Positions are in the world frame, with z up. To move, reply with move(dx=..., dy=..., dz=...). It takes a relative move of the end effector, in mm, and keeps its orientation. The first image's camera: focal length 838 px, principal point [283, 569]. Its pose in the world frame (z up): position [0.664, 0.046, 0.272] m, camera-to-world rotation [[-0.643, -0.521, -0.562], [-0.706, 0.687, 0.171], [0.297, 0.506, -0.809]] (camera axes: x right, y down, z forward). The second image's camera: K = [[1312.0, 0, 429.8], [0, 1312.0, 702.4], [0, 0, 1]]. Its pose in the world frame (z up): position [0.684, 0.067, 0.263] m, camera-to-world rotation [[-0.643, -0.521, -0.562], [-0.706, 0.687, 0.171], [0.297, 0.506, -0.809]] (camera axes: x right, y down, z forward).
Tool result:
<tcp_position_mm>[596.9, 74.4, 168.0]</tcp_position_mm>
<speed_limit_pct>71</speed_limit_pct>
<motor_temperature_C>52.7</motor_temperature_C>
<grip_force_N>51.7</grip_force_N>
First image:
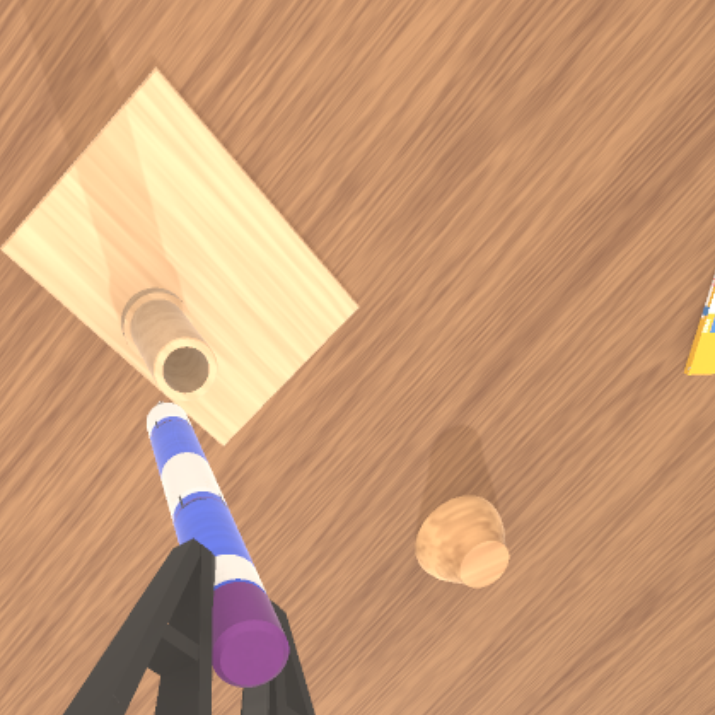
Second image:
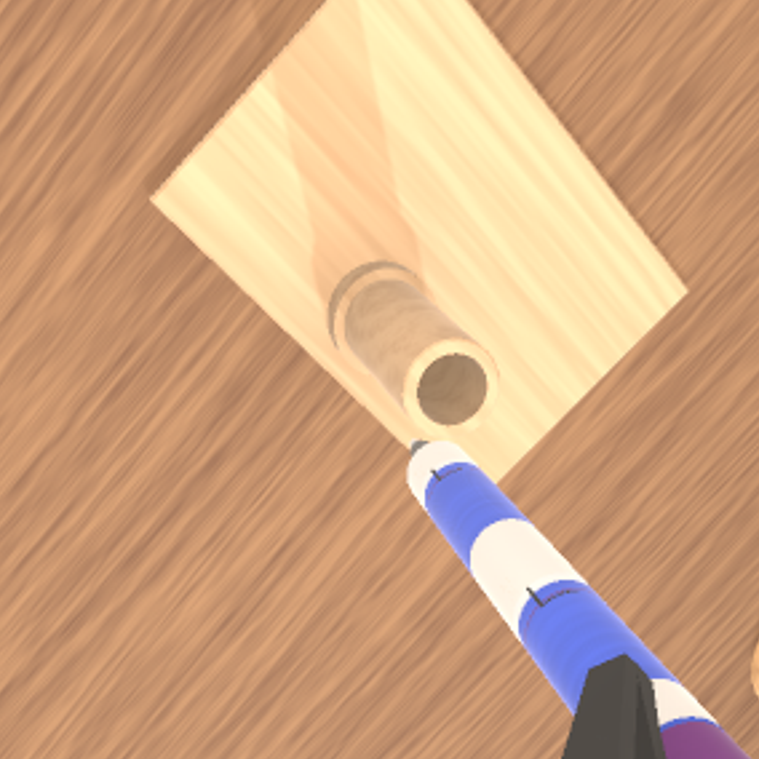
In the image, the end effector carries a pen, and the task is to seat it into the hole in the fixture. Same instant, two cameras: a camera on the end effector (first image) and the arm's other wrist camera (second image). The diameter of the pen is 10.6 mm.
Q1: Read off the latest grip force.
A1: 51.7 N
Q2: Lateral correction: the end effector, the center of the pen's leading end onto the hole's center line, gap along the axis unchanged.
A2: move(dx=-0.5, dy=-11.0, dz=0.0)
